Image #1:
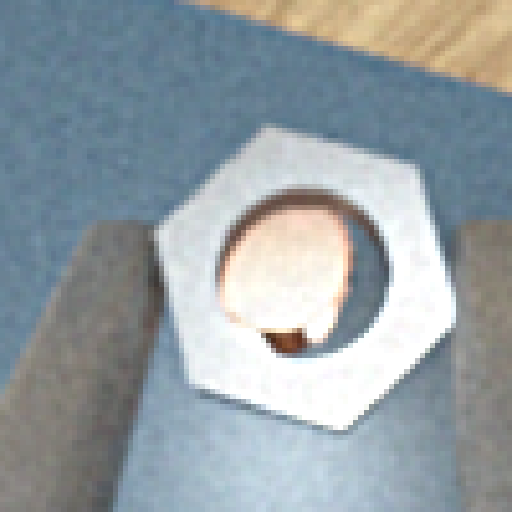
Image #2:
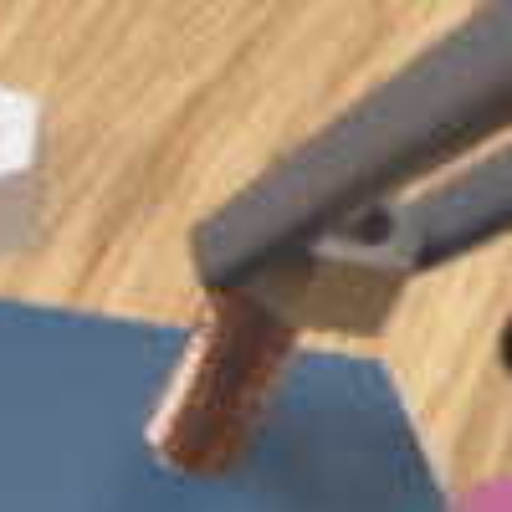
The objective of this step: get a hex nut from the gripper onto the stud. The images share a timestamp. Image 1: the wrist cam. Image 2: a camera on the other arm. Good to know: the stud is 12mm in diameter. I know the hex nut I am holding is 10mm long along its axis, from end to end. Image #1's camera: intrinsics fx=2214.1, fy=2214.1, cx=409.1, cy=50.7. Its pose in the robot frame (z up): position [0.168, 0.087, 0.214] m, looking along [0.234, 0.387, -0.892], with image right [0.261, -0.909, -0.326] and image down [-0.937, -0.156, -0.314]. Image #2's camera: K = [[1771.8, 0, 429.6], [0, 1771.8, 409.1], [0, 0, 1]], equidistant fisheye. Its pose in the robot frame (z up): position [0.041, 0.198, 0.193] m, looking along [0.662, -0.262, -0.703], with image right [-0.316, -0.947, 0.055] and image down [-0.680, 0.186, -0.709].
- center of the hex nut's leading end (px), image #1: (306, 291)
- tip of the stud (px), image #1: (275, 257)
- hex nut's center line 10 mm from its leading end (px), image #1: (305, 274)
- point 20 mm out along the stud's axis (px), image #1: (283, 219)
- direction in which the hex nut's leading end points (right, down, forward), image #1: [-0.03, 0.23, 0.97]
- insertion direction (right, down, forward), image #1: [-0.08, 0.22, 0.97]
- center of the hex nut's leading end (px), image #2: (308, 279)
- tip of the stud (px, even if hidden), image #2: (275, 273)
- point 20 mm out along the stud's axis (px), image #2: (350, 133)
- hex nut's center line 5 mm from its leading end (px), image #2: (325, 245)
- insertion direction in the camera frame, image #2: [-0.45, 0.72, 0.53]
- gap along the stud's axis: 1 mm
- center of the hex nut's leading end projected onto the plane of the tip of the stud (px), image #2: (303, 288)
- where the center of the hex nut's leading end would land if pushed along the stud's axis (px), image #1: (306, 293)

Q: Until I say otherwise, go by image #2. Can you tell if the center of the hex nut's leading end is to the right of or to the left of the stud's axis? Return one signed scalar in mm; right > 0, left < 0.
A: 4

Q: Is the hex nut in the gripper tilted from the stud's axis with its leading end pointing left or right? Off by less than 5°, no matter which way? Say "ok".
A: ok

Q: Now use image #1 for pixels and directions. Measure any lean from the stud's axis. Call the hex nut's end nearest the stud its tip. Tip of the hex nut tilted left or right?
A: Right

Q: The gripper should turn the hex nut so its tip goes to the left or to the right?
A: So the tip goes to the left.
